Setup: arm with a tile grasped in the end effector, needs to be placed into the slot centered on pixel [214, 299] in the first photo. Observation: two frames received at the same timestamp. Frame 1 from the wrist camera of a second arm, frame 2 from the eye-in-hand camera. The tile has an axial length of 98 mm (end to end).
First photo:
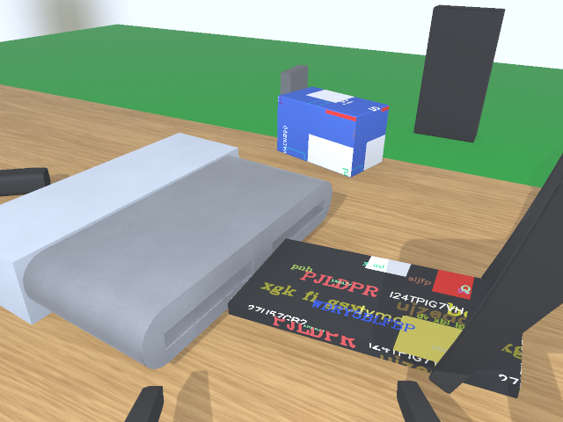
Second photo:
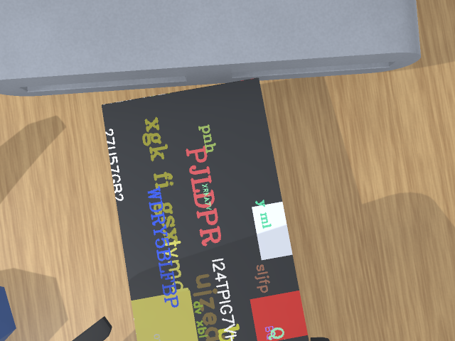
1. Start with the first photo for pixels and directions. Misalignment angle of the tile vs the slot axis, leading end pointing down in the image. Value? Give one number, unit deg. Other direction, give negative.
7

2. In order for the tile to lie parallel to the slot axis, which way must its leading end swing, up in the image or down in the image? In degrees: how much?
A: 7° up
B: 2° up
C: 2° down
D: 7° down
A

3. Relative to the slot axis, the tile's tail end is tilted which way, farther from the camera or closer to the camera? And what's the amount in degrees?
farther, 1°

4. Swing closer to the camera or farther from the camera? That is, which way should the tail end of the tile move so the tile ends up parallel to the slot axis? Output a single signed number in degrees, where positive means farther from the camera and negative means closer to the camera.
-1

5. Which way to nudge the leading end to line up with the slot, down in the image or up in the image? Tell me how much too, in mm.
down, 17 mm

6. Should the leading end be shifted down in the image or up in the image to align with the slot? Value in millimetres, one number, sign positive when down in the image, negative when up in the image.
17

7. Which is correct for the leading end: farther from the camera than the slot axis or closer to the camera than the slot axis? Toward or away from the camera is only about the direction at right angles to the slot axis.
farther

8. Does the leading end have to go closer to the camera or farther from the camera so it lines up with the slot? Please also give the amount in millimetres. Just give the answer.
closer, 18 mm
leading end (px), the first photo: (259, 272)
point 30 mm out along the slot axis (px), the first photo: (281, 329)
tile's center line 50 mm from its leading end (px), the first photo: (378, 301)
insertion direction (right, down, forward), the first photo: [-0.85, -0.26, 0.45]
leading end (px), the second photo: (181, 93)
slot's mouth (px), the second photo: (104, 84)
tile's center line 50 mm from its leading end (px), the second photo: (207, 247)
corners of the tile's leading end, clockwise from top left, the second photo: (101, 104), (258, 77), (257, 82), (105, 108)
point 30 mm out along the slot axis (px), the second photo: (110, 177)
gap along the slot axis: 4 mm
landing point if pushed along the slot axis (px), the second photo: (180, 79)
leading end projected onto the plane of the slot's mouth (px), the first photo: (251, 269)
